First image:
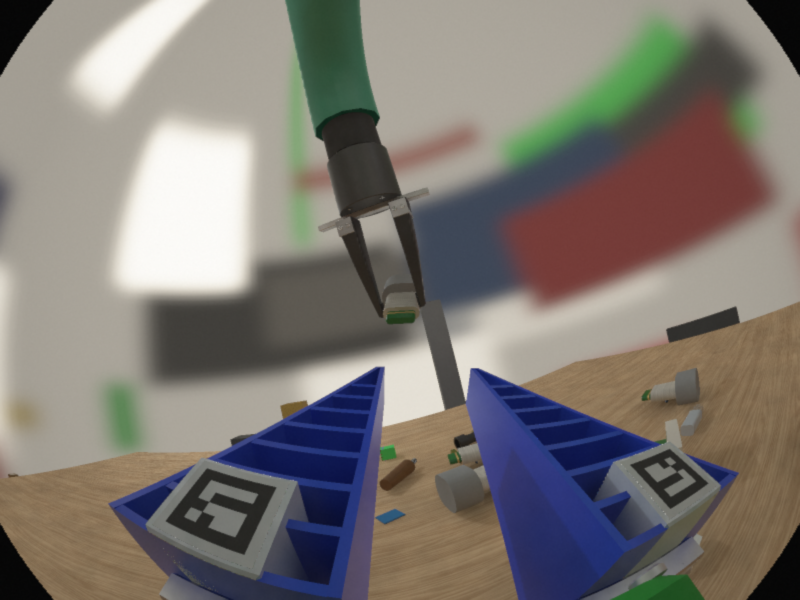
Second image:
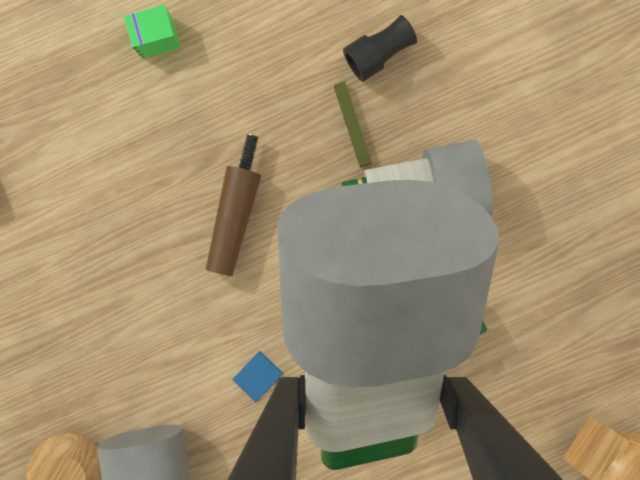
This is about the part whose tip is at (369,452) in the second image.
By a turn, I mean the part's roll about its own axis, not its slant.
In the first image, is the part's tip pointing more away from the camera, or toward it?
toward

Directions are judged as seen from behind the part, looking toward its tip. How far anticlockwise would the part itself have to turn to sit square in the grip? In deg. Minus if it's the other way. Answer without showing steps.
-14

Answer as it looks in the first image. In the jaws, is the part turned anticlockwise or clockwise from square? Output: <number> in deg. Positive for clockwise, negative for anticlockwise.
14
